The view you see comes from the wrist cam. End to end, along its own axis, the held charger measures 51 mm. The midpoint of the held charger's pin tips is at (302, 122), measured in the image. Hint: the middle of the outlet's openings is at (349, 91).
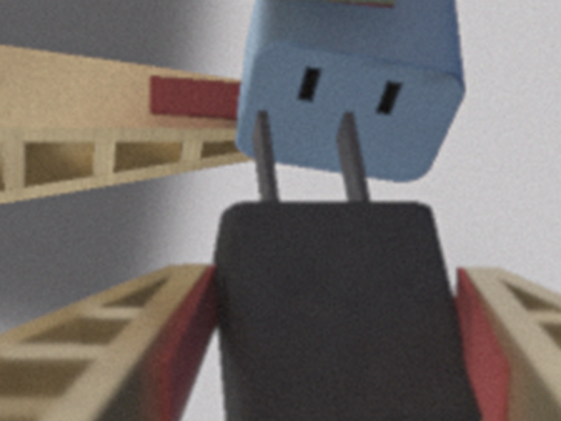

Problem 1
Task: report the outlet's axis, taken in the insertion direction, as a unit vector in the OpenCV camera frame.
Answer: [0.01, -0.77, 0.64]

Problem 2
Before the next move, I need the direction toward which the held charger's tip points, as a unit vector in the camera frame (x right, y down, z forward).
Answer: [-0.15, -0.82, 0.56]

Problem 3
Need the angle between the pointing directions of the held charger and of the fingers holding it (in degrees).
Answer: 45°

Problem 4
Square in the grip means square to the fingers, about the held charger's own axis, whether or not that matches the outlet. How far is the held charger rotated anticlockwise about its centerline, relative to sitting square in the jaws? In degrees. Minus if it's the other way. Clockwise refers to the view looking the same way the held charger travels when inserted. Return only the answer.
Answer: -11

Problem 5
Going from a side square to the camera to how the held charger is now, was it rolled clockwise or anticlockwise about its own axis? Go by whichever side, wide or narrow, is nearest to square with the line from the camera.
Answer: clockwise

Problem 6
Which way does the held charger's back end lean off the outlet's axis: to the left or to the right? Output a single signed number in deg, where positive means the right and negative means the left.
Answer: +9

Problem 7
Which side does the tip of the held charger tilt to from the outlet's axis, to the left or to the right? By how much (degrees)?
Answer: left, 9°

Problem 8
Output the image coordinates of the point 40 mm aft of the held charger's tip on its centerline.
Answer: (342, 373)

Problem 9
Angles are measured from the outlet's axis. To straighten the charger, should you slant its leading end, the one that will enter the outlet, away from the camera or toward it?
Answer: away

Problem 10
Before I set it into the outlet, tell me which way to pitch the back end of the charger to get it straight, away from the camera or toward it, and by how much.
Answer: Toward the camera by 5°

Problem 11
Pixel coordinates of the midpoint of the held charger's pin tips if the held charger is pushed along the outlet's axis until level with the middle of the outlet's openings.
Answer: (304, 78)

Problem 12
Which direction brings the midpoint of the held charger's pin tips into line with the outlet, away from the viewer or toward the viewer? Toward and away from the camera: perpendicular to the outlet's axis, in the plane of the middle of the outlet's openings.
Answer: away

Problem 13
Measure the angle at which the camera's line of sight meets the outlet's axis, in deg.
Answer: 44°
